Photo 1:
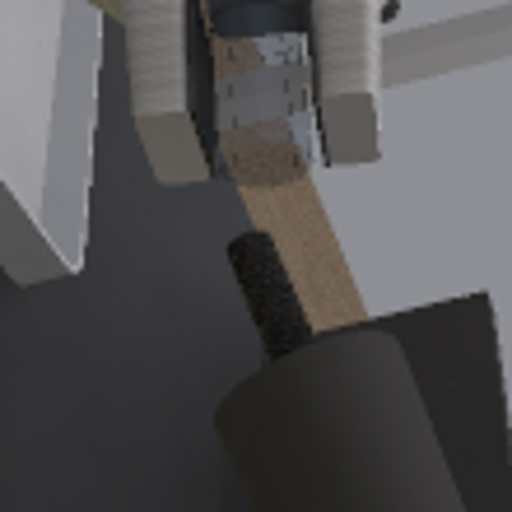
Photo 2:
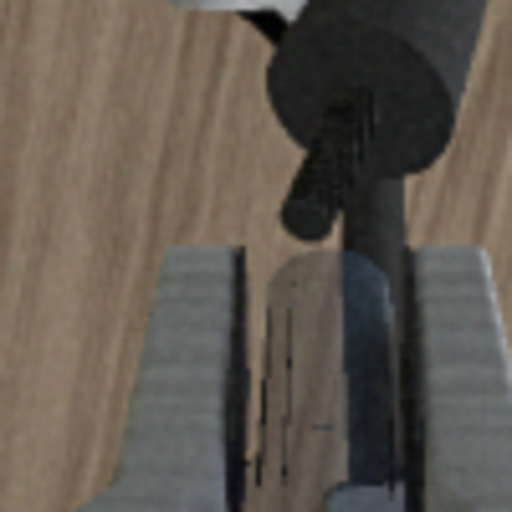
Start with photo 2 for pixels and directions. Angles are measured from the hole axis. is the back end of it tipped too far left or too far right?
right
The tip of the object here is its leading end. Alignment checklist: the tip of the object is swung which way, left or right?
left
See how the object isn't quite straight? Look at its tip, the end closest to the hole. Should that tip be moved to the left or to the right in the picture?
Right
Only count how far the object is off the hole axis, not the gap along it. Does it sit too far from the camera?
Yes.
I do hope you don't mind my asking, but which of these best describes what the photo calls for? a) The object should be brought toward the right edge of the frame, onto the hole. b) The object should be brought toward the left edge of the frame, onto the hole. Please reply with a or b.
a
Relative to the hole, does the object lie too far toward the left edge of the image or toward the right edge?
It lies too far toward the left edge.
